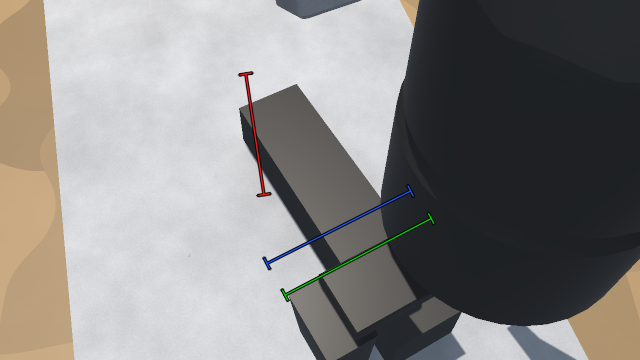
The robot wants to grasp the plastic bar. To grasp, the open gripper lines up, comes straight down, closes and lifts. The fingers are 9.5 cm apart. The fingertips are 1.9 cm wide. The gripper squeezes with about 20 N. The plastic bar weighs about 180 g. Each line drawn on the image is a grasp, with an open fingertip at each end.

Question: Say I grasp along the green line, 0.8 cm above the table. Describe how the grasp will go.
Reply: It's held firmly, and lifts cleanly.
